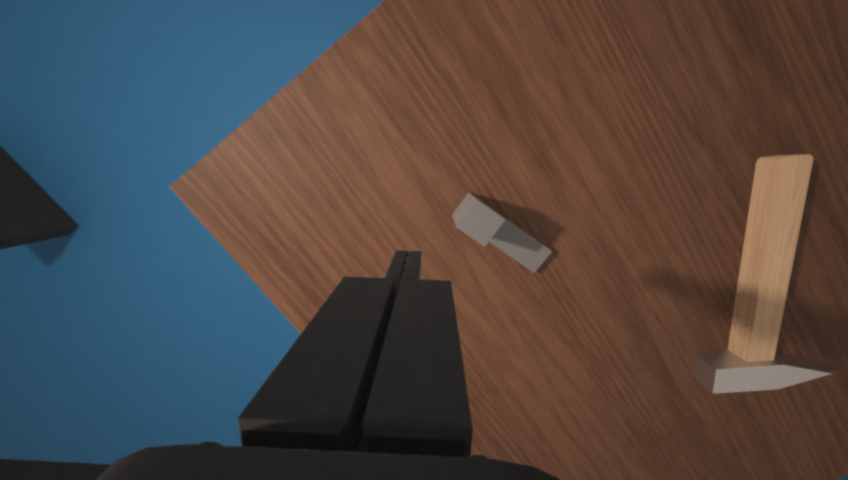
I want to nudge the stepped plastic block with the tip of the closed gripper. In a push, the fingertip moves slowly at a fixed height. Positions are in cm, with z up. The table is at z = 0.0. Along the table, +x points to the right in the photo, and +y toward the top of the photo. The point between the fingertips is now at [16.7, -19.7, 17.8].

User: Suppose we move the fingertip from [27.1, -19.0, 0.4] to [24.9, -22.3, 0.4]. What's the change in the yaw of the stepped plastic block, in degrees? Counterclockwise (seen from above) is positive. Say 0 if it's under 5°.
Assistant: -28
